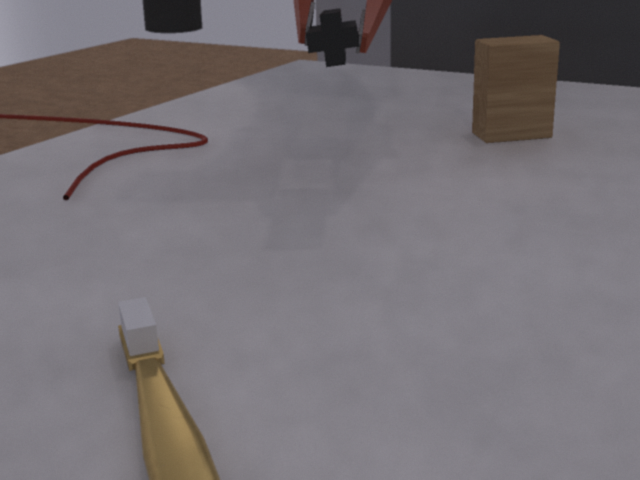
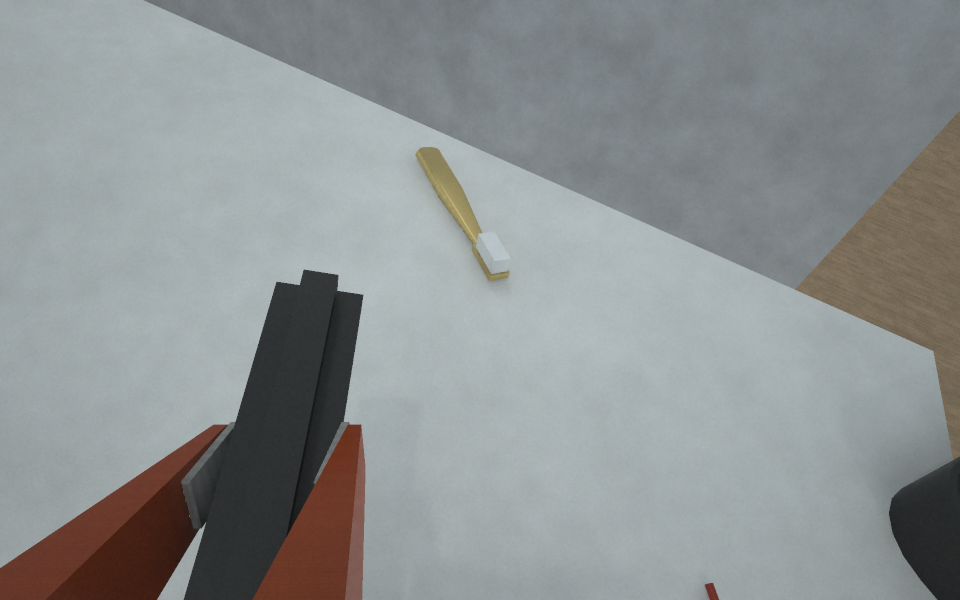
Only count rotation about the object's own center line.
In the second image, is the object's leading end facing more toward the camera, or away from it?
Away

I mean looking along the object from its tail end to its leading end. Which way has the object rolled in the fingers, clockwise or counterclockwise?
Clockwise

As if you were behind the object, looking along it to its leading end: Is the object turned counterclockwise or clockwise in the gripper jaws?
Clockwise
